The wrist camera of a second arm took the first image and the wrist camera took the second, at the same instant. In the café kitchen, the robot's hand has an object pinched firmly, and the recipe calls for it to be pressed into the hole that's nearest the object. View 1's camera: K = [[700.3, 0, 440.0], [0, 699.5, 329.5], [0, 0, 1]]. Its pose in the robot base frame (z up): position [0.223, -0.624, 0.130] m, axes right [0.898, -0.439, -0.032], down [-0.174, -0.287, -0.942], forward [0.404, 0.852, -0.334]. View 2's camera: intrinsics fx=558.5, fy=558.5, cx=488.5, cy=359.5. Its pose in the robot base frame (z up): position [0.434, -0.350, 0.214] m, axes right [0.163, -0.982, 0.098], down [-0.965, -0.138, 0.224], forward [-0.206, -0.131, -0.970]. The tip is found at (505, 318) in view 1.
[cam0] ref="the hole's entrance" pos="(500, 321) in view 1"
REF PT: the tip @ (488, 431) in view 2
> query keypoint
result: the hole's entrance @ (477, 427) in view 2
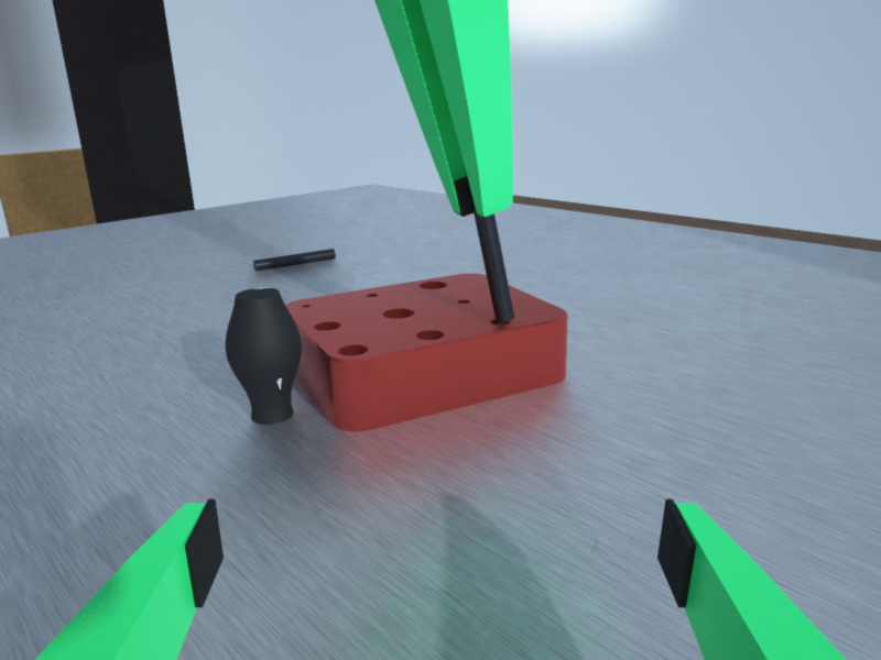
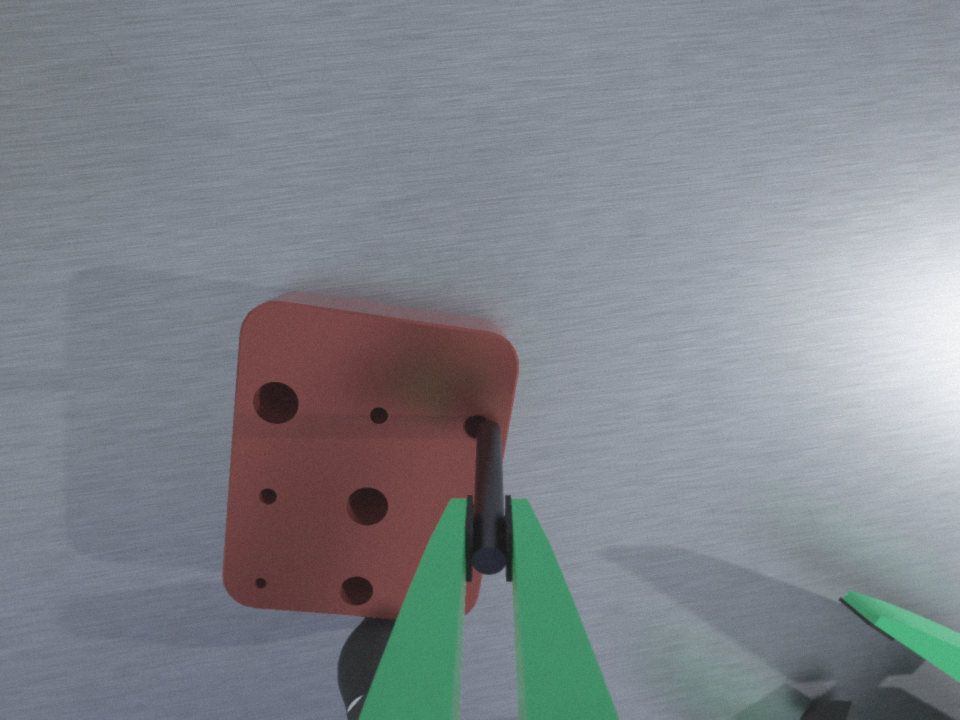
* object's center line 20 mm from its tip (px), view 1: (496, 274)
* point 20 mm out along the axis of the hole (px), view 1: (499, 277)
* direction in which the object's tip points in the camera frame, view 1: [0.22, 0.92, 0.34]
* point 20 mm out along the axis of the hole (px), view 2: (482, 449)
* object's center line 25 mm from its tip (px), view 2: (488, 471)
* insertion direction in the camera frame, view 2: [-0.10, -0.22, 0.97]
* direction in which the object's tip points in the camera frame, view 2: [0.00, -0.37, 0.93]
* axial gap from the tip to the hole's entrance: 2.5 mm
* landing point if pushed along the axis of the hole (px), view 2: (488, 428)
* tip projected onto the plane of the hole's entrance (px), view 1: (505, 323)
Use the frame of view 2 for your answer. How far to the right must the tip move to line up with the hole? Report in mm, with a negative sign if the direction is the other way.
-3.7
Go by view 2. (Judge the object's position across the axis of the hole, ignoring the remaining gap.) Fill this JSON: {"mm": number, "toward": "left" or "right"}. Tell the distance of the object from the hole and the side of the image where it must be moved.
{"mm": 3.7, "toward": "left"}
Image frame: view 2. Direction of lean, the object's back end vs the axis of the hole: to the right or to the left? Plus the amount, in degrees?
left, 7 degrees
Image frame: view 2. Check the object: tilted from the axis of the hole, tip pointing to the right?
yes
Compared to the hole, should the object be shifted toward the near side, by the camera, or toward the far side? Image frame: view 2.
Toward the near side, 1.4 mm.
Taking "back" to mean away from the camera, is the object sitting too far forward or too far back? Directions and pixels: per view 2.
too far back
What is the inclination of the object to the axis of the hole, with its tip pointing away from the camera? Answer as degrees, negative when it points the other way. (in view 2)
-8
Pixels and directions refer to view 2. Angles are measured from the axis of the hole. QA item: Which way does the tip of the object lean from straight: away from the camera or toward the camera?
The tip leans 8° toward the camera.
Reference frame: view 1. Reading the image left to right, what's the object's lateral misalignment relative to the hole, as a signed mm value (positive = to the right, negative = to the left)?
+2.2 mm
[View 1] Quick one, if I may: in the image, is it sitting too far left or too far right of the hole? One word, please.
right
